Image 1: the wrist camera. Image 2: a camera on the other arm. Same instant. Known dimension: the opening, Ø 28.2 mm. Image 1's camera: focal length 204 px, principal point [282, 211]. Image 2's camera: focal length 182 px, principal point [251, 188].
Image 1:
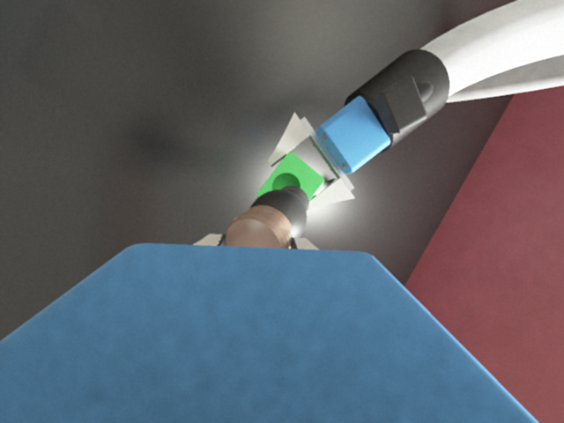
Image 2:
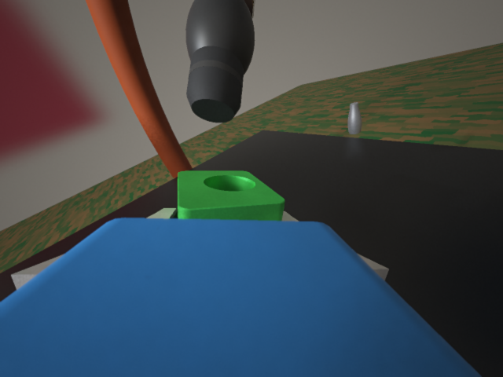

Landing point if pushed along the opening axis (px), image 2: [211, 178]
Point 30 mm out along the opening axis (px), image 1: [290, 186]
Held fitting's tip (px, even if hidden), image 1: [293, 200]
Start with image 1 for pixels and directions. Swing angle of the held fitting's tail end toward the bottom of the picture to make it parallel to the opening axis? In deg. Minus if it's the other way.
-14.1
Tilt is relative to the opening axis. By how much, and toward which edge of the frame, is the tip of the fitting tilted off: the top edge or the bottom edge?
14.1° toward the top edge
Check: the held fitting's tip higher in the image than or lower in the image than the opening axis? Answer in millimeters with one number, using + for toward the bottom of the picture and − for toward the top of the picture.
11.6
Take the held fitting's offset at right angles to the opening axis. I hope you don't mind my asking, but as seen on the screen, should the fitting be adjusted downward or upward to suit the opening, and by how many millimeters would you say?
Upward, 11.6 mm
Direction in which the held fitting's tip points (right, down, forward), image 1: [0.30, -0.33, 0.90]
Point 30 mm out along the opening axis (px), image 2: [233, 124]
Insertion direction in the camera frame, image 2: [-0.09, 0.94, 0.33]
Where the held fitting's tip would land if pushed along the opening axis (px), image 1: [288, 198]
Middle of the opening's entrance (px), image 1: [286, 187]
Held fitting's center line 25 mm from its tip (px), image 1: [285, 210]
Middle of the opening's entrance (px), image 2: [230, 182]
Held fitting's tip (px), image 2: [213, 112]
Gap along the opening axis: 35.0 mm
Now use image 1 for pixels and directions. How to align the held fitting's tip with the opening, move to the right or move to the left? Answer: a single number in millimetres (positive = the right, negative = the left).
-1.9
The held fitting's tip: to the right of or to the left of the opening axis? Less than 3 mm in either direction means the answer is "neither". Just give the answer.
neither
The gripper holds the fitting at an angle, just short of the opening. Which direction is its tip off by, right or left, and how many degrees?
Right, 22.9 degrees
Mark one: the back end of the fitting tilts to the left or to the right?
left
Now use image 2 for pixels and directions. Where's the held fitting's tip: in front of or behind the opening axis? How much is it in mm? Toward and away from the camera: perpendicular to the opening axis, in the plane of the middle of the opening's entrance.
6.0 mm behind
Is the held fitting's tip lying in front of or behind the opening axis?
Behind
